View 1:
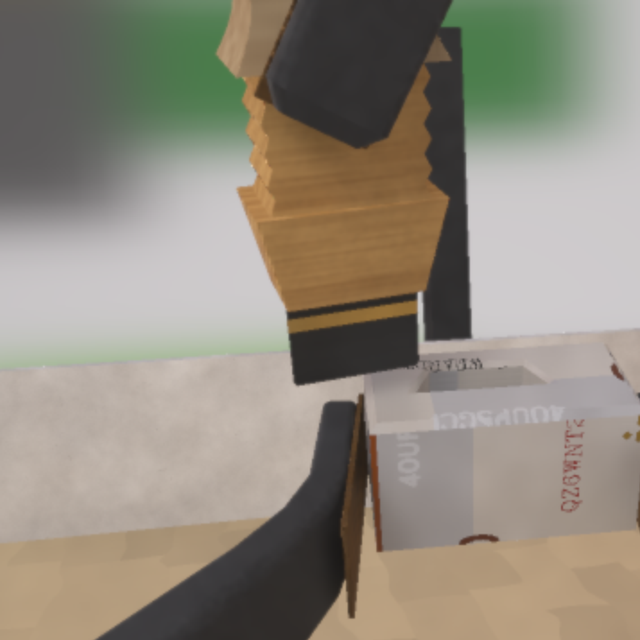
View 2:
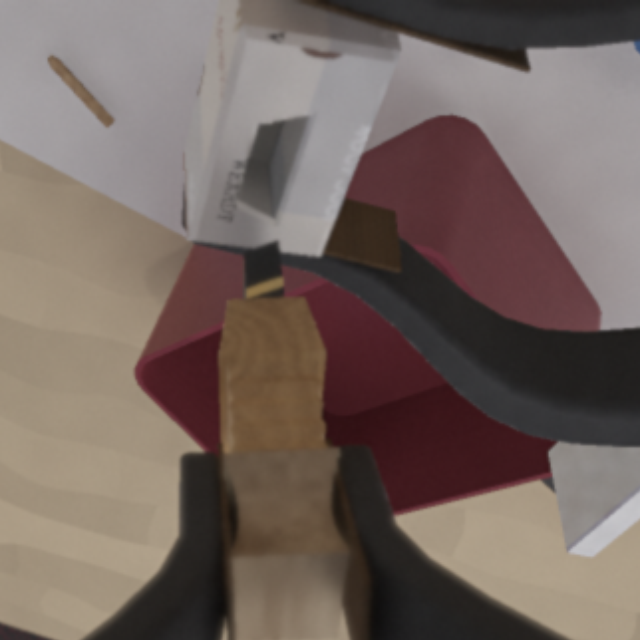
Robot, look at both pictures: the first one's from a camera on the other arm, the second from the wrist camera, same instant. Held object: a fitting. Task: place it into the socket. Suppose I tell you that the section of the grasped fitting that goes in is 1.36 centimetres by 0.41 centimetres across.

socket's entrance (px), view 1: [479, 375]
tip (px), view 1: [352, 367]
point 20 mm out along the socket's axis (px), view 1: [480, 199]
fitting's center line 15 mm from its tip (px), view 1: [343, 232]
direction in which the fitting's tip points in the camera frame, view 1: [0.01, 0.86, 0.52]
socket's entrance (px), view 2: [269, 169]
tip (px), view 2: [260, 279]
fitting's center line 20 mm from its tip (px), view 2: [271, 413]
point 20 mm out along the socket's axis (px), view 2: [282, 305]
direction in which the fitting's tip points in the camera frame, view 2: [-0.05, -0.84, 0.54]
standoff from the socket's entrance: 3.1 mm
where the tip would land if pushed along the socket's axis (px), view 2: [258, 260]
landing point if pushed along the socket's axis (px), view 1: [354, 392]
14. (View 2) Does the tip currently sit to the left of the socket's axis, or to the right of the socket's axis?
left
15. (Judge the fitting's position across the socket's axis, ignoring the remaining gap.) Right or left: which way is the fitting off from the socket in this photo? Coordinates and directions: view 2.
It's off to the left.
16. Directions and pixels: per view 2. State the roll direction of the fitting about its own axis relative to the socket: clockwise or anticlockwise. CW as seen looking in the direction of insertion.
anticlockwise
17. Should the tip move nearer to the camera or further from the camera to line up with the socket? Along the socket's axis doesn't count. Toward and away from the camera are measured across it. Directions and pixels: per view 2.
nearer
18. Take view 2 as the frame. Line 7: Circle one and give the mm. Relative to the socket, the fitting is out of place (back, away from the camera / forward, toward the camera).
Back, away from the camera, 14.0 mm
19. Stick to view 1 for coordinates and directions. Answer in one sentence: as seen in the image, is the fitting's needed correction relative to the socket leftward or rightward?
Its needed correction is rightward.
